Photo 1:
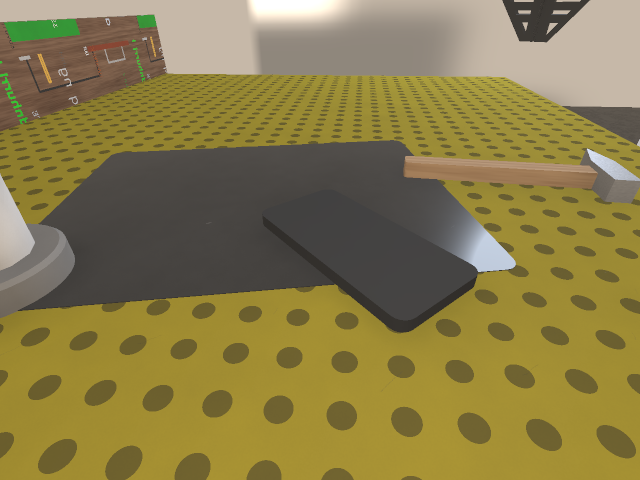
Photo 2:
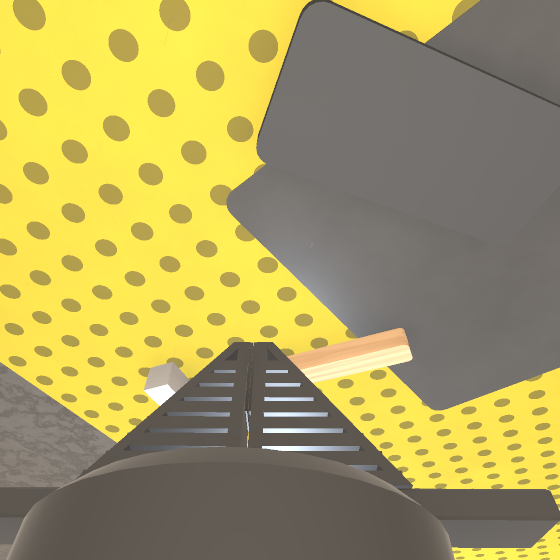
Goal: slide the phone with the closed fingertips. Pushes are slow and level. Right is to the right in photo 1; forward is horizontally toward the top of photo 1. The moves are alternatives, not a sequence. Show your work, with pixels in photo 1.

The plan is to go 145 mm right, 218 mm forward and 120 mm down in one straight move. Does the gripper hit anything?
Path of the gripper's tip: (533, 40) to (531, 141)
Height above the table: 143 mm to 23 mm
Nothing is in the way.
Answer: No

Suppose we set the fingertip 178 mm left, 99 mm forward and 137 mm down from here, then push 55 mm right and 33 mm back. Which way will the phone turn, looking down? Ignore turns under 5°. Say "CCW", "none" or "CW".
Center of mass: (356, 243)
Path: (235, 205) to (293, 223)
Looking along the push, its line passes 2 mm right of the center of mass.
That leaves almost no lever to turn it.
Answer: none
